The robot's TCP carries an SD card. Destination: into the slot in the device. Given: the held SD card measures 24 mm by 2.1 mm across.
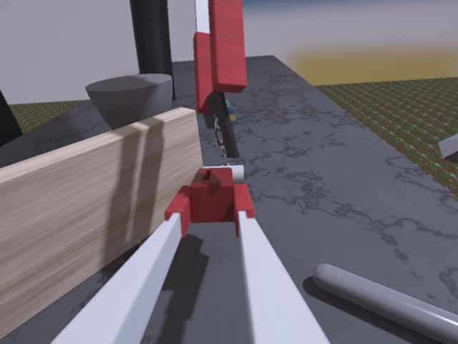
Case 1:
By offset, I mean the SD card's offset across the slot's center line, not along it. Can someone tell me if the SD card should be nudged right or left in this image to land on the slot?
It should be nudged left.

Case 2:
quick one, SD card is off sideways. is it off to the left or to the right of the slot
to the right

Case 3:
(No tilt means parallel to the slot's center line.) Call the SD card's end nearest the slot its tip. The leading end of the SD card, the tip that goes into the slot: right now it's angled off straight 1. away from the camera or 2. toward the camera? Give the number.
2

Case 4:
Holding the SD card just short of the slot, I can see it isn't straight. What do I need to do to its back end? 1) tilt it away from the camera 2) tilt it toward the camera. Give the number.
2

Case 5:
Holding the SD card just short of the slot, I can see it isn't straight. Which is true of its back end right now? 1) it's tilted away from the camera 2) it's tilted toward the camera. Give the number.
1

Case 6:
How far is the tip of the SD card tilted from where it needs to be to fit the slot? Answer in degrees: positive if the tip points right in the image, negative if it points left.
+12°

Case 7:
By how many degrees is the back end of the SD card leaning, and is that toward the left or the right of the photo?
12°, toward the left.

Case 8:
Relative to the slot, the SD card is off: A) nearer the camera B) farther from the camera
A

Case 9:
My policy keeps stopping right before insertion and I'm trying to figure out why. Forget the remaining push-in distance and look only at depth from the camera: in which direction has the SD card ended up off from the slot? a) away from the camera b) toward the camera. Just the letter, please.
b

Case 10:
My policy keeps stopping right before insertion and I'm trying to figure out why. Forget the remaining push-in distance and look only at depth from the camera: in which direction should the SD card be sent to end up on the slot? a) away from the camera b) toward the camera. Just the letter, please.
a
